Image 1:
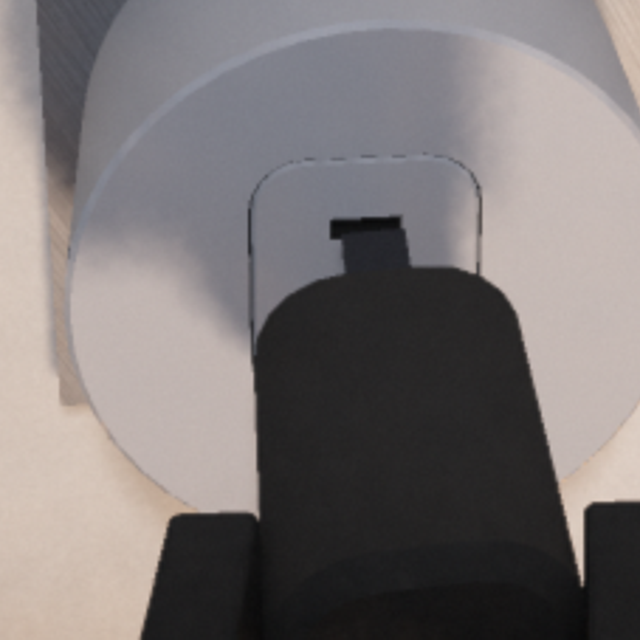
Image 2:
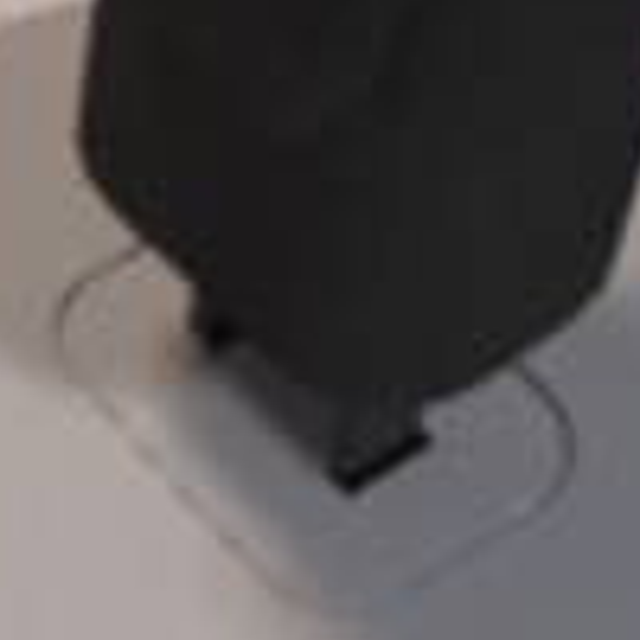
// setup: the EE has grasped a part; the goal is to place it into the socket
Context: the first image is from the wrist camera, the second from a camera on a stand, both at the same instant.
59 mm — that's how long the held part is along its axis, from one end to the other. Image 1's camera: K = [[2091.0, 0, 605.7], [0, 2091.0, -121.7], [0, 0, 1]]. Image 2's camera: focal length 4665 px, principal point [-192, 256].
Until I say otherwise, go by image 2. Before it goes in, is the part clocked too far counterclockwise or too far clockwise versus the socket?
counterclockwise
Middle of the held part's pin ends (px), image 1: [375, 289]
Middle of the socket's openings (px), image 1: [365, 282]
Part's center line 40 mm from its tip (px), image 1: [411, 556]
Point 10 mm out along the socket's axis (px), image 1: [373, 339]
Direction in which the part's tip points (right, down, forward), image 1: [-0.17, -0.37, 0.91]
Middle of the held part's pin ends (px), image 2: [300, 380]
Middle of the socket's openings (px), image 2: [312, 386]
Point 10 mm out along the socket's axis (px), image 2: [334, 288]
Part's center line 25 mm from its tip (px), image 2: [358, 123]
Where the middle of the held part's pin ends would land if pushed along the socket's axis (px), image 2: [298, 390]
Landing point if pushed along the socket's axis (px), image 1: [374, 283]

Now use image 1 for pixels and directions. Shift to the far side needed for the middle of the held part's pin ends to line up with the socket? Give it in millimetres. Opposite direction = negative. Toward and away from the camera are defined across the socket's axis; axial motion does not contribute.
-0.3
